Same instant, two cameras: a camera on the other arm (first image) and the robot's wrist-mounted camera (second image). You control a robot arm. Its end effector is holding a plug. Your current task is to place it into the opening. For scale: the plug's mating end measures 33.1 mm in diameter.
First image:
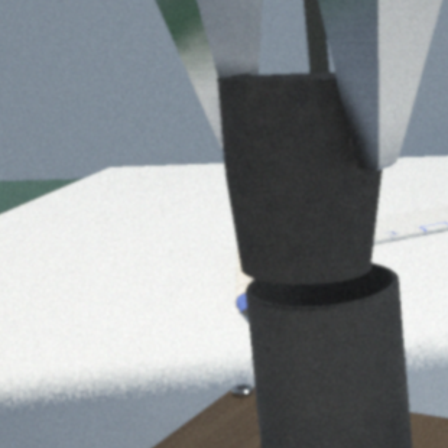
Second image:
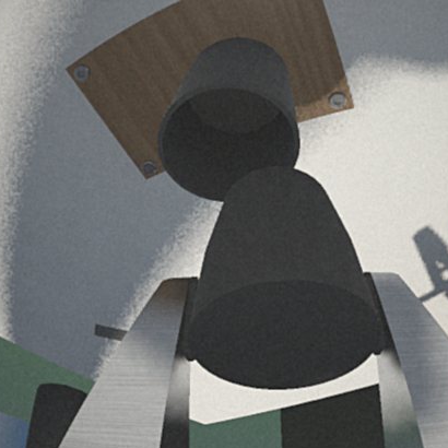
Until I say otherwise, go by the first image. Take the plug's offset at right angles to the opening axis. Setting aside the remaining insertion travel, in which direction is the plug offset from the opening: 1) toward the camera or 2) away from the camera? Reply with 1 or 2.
1

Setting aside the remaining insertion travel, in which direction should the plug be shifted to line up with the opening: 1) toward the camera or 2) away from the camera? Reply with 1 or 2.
2

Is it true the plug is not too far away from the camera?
Yes

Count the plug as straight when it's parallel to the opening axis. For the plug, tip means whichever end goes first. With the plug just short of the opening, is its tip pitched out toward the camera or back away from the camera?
Out toward the camera

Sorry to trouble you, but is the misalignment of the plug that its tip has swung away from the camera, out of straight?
No

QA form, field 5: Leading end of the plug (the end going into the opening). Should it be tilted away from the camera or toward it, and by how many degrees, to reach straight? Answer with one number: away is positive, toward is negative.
3°

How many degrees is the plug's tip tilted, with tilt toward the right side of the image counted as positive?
-4°

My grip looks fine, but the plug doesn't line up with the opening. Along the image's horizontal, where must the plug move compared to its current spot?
To the right of it.

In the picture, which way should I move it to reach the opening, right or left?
right

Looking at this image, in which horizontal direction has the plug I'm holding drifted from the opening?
To the left.
